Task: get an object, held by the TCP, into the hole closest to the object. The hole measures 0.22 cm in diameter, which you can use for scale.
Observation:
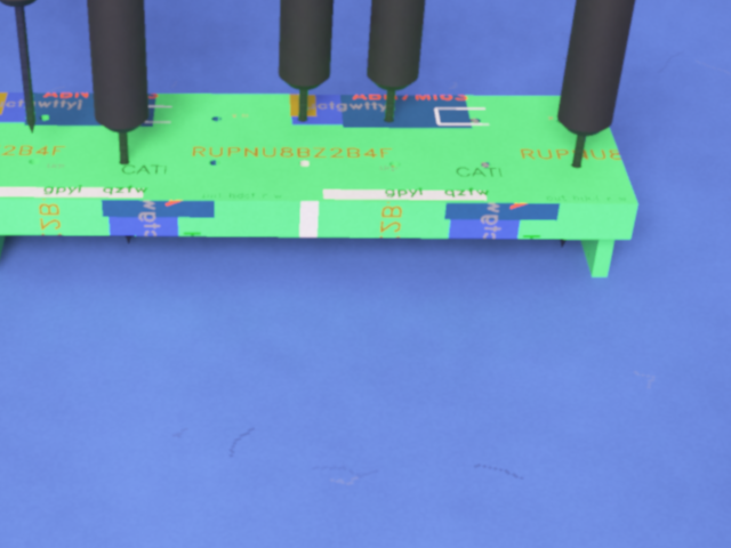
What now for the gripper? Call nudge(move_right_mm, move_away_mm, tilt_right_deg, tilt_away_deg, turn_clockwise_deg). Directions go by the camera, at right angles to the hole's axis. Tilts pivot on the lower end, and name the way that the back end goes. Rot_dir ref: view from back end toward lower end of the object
nudge(-0.1, 0.0, 0, 0, 0)
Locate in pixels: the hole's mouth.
(34, 161)
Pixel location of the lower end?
(32, 133)
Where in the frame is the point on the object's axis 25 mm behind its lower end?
(19, 12)
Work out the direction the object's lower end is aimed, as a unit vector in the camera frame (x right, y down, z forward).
[0.01, 0.76, 0.64]
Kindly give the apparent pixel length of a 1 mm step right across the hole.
5.1
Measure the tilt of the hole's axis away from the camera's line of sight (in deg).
60.1°
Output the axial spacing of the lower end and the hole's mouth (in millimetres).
6 mm
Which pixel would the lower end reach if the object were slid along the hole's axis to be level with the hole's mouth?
(35, 161)
